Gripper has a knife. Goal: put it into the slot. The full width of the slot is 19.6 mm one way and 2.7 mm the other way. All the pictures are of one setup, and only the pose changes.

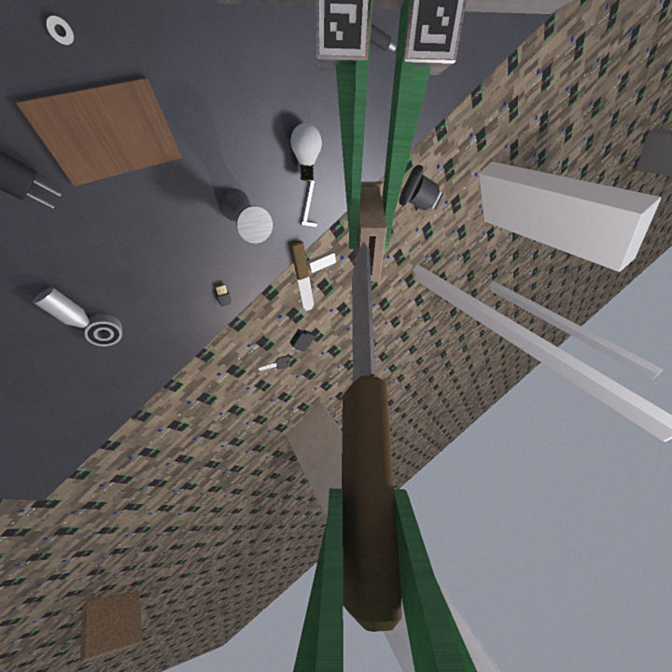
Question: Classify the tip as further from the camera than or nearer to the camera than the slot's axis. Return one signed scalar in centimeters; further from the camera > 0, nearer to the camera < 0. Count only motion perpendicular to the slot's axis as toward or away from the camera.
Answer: -0.45

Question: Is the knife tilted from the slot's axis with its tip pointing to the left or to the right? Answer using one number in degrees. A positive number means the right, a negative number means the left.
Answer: 2

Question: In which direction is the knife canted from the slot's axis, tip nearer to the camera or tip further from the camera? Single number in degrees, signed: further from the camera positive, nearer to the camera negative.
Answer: -10
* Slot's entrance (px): x=370, y=256
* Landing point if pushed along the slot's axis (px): x=359, y=249
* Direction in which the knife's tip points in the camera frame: [0.02, -0.87, 0.49]
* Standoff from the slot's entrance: 0.10 cm

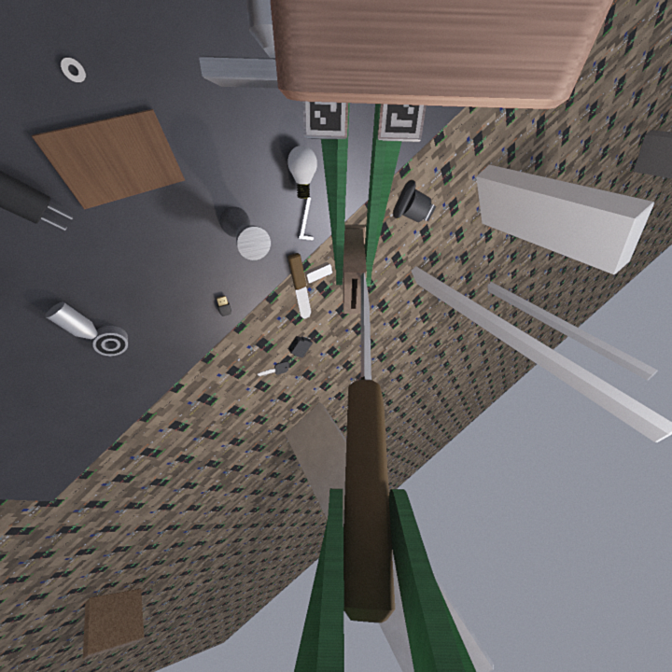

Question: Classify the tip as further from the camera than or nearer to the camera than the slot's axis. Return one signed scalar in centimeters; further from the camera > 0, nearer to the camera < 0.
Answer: -0.88

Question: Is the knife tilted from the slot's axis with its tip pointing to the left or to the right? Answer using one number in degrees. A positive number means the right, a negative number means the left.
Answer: 2

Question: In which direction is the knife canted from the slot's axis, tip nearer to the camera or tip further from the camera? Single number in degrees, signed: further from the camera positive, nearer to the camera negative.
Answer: 1
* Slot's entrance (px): x=354, y=294
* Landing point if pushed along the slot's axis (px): x=365, y=279
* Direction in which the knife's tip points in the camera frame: [0.05, -0.76, 0.64]
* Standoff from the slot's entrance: 0.07 cm

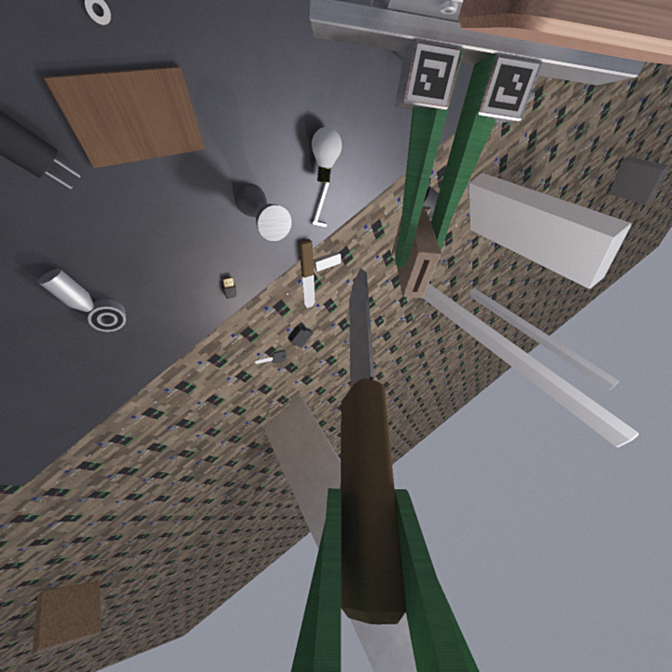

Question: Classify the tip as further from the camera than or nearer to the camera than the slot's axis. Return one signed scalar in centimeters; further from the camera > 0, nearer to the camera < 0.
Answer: -1.12

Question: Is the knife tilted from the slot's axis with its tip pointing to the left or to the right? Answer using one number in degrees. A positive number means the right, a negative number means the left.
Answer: 0

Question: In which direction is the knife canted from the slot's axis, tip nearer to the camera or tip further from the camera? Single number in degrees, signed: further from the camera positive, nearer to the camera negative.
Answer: 0
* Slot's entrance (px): x=420, y=276
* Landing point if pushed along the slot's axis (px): x=356, y=270
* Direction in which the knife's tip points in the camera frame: [0.02, -0.78, 0.62]
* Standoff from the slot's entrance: 0.43 cm

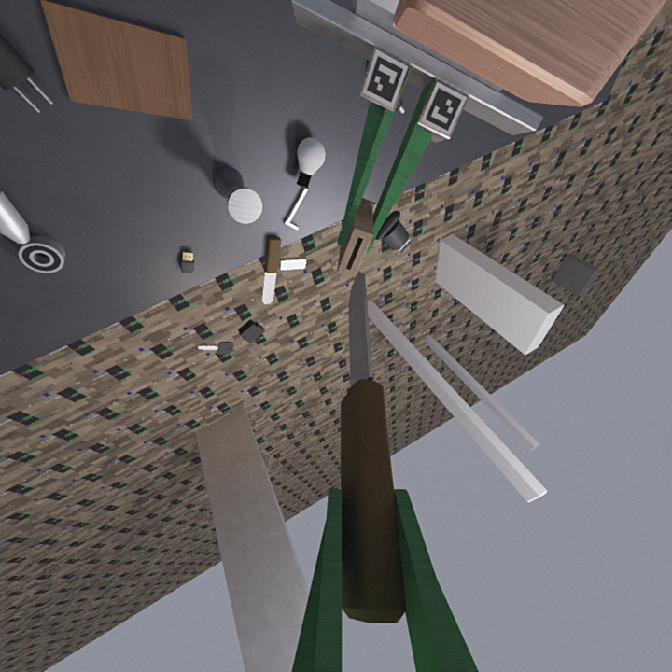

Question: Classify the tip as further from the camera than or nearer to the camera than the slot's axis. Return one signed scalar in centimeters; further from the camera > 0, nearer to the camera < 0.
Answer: -0.20

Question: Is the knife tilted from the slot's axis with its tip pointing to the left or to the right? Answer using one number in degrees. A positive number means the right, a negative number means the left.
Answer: -4

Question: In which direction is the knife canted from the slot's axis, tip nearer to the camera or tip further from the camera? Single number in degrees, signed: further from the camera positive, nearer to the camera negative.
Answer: -5
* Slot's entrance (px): x=354, y=254
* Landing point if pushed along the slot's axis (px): x=357, y=251
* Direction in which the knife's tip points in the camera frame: [0.01, -0.77, 0.64]
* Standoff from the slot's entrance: 2.65 cm

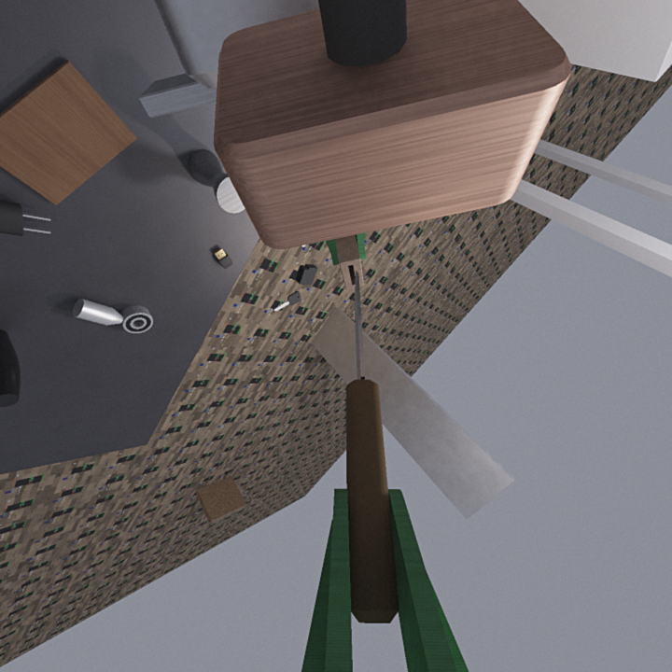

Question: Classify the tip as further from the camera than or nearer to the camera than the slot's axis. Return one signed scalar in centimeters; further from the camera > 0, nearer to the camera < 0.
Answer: -1.54

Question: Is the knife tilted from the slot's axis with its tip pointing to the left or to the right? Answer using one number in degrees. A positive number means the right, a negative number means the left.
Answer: 6

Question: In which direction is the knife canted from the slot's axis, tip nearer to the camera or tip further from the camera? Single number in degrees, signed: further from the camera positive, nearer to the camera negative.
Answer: 21
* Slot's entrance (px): x=352, y=275
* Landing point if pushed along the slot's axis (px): x=351, y=258
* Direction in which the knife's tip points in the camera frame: [0.01, -0.77, 0.64]
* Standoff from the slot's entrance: 1.18 cm

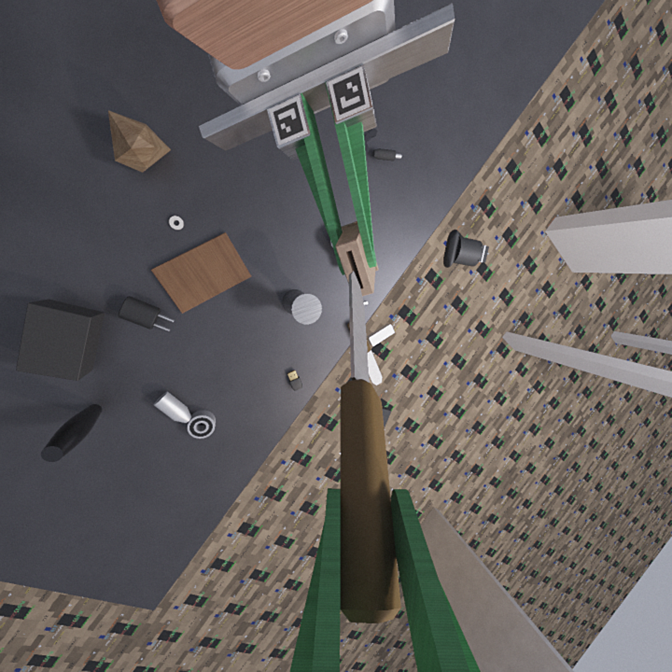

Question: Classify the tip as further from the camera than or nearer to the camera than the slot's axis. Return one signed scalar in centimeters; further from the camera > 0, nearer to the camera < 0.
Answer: 0.21

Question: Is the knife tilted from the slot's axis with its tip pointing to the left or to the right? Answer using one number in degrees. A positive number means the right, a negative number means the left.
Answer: -10

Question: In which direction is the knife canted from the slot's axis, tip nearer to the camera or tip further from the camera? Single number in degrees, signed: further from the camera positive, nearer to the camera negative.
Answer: -16
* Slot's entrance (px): x=355, y=270
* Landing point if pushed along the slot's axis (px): x=356, y=275
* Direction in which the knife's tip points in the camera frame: [0.01, -0.77, 0.64]
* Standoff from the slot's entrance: 0.47 cm

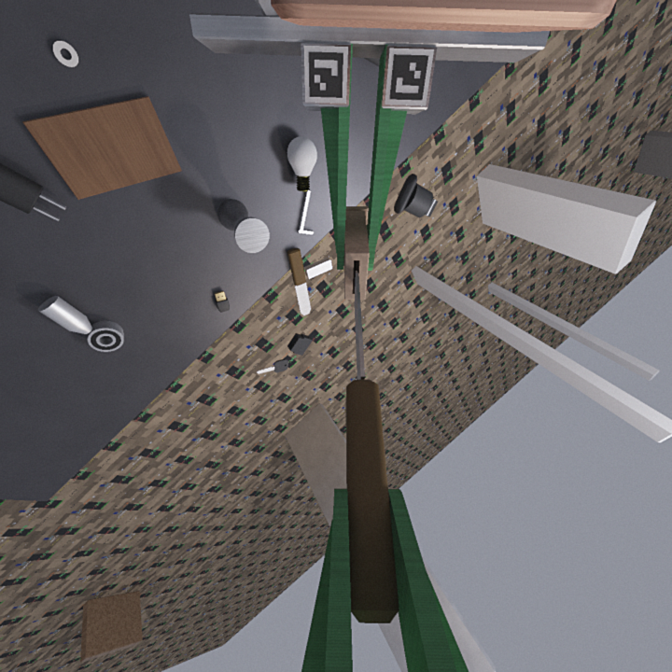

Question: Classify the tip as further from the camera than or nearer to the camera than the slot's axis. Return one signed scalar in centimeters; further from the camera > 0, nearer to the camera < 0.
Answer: 0.00

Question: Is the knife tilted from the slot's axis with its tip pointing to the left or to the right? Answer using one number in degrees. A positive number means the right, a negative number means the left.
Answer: 0

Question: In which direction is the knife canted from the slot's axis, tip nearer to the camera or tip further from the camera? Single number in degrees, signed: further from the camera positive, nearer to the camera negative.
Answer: 0
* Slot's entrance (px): x=355, y=278
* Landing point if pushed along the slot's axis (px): x=355, y=278
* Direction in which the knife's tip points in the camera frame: [0.01, -0.77, 0.64]
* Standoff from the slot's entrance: 0.06 cm

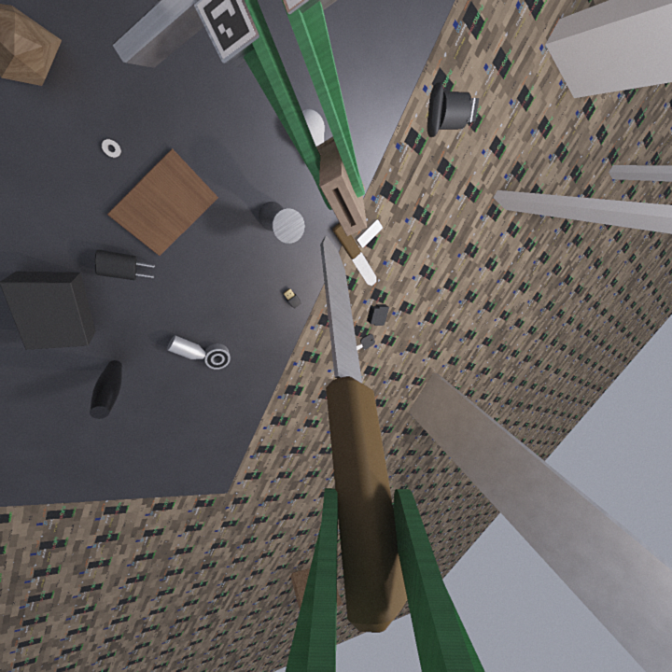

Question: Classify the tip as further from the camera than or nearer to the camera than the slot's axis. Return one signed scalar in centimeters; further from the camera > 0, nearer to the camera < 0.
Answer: 0.15

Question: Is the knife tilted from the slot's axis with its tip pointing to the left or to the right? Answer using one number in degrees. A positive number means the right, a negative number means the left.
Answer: -5

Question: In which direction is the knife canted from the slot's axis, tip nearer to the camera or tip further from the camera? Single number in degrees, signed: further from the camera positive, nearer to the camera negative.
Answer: -10
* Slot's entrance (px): x=344, y=208
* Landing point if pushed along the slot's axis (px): x=331, y=212
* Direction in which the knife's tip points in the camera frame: [-0.11, -0.89, 0.44]
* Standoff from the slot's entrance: 2.34 cm
